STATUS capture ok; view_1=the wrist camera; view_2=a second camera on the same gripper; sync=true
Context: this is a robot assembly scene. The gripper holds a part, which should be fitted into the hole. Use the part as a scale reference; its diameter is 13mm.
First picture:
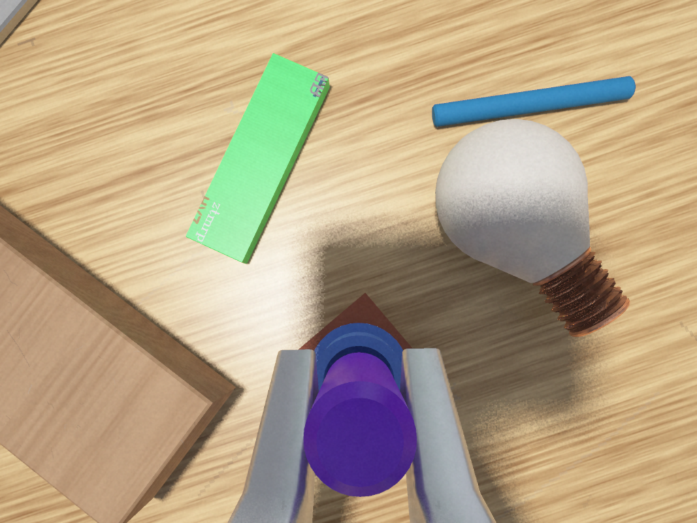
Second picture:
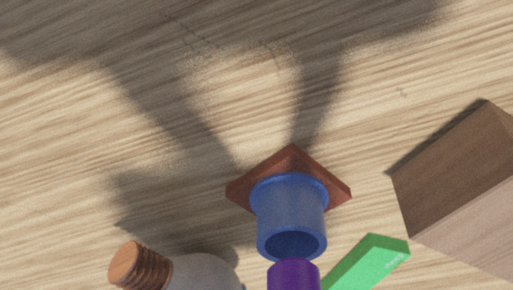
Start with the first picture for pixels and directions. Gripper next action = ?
It's lined up and straight, so guide it straight in.
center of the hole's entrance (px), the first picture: (358, 381)
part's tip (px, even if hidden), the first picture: (359, 386)
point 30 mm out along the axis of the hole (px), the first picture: (359, 410)
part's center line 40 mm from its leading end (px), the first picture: (359, 437)
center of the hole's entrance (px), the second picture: (291, 246)
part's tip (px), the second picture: (292, 267)
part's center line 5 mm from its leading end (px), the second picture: (293, 286)
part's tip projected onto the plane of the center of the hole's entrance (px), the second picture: (291, 245)
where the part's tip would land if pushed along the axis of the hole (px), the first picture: (359, 382)
